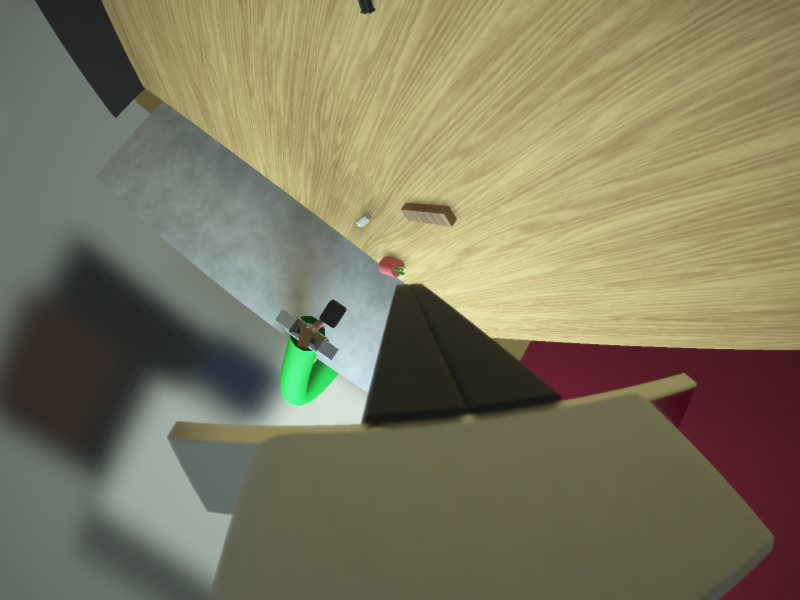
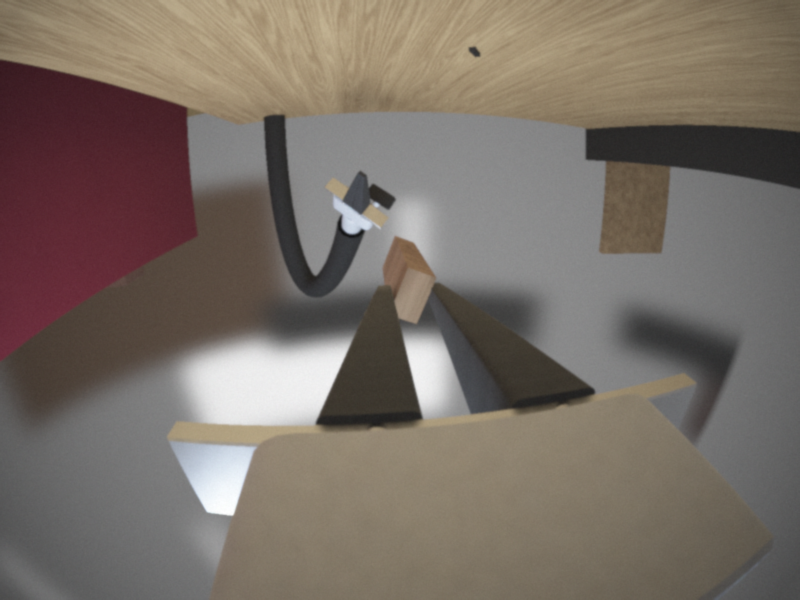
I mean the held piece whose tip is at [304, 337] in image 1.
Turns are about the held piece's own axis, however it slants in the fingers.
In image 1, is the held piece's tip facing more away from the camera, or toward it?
toward
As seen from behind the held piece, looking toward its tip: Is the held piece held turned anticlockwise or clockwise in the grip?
clockwise
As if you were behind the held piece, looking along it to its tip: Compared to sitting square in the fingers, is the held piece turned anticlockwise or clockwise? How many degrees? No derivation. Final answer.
clockwise, 23°
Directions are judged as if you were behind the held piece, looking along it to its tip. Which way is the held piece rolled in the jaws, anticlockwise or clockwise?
clockwise
